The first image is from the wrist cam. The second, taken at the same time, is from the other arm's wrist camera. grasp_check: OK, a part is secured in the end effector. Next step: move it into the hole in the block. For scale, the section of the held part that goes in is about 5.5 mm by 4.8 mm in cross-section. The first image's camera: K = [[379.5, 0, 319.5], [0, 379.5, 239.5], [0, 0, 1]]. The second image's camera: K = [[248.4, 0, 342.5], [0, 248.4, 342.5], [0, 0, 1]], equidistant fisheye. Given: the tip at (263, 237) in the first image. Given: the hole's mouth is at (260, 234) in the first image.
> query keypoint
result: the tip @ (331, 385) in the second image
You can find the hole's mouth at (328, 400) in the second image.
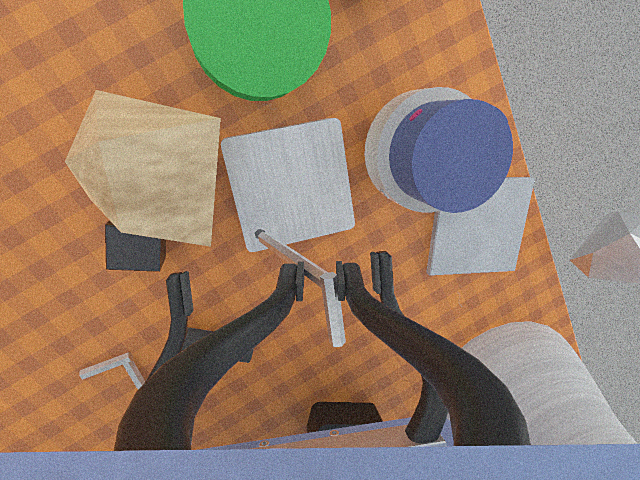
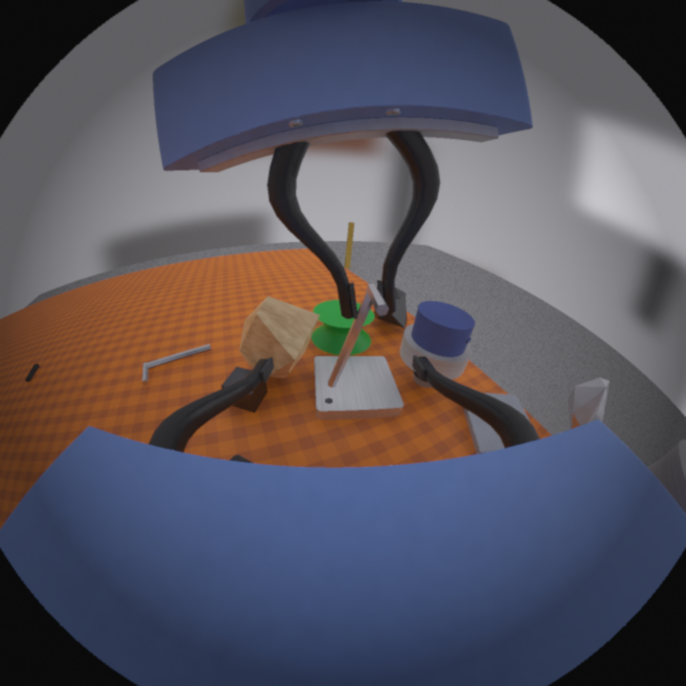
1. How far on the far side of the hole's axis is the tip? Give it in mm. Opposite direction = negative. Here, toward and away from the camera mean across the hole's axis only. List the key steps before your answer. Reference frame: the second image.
The second image: tip at (331, 385), hole at (328, 400)
The first image: tip at (263, 237), hole at (260, 234)
Let g be the gap along the axis, d the offset away from the second image's camera, and s the offset to the right in the second image
s ≈ 0.7 mm
In the second image it looks 9.6 mm out along the axis: 0.68 g + 0.73 d = 9.6
In the first image it looks 1.6 mm out along the axis: 0.31 g - 0.94 d + 0.14 s = 1.6
Solving: g = 11.7 mm, d = 2.3 mm
=> 2.3
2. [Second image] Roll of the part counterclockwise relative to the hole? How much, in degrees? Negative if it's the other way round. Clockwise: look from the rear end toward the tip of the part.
-2
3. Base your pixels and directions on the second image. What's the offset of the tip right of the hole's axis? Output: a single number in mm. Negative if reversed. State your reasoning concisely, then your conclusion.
Tip at (331, 385), hole at (328, 400)
Gap along the axis ≈ 11.7 mm
Pushed straight in, it lands at (330, 398)
Its miss has a component of 1.1 px right
Scale that way ≈ 1.58 px/mm
Offset = 1.1 / 1.58 = 0.7 mm
=> 0.7
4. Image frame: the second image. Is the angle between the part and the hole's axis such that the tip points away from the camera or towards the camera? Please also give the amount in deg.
2° towards
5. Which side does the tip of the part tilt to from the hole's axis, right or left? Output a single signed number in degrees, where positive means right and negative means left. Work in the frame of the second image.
-15
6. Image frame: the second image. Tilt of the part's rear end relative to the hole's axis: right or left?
right
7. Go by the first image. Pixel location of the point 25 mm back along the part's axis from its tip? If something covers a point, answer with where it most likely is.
(283, 251)
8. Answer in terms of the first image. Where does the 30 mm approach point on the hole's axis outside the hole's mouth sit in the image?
(265, 255)
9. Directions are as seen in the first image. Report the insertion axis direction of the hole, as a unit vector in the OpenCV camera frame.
[-0.22, -0.31, 0.92]
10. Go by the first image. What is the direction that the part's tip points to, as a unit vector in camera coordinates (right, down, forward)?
[-0.46, -0.24, 0.86]
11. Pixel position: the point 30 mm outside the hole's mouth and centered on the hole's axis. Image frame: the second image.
(331, 363)
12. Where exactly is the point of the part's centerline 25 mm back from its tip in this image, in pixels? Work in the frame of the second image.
(345, 352)
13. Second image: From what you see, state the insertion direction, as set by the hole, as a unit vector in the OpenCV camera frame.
[-0.09, 0.83, 0.55]
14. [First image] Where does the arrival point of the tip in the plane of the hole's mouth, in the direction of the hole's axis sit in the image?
(261, 229)
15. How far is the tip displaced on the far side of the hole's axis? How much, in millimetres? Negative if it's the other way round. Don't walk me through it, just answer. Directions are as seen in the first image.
-2.0
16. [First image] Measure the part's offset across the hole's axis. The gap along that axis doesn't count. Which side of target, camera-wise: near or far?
Near.
